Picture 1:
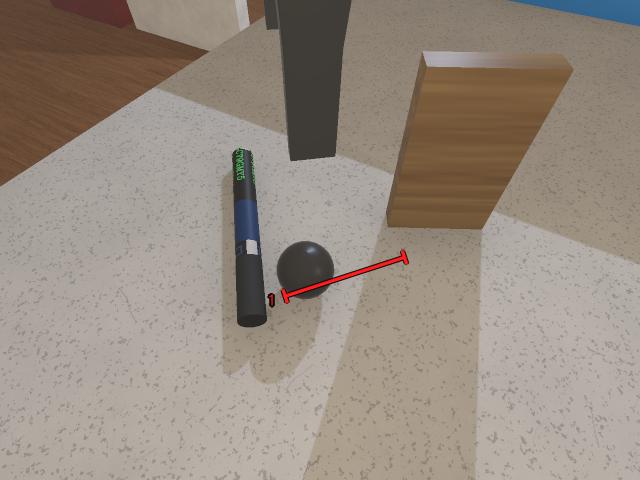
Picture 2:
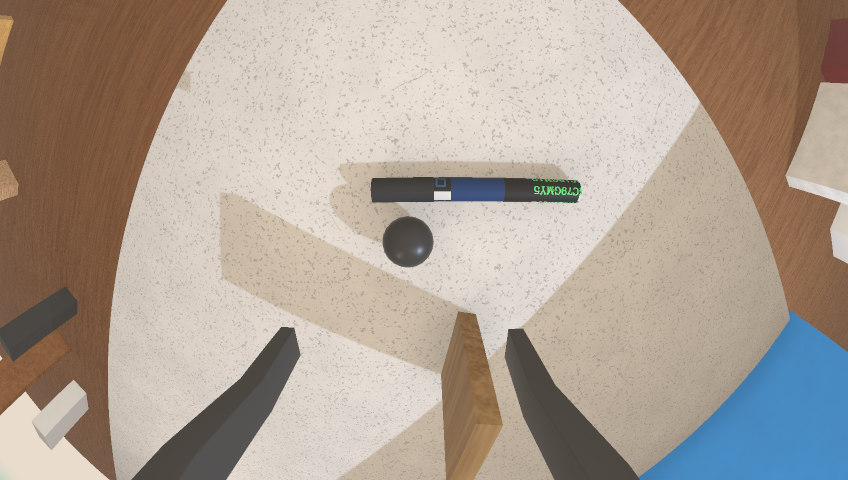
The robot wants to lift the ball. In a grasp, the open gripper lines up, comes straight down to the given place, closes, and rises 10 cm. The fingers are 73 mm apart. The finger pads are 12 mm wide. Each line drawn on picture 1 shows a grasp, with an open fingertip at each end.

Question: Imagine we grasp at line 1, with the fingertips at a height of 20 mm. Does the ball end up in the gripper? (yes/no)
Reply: no

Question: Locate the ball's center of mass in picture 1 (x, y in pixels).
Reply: (305, 269)
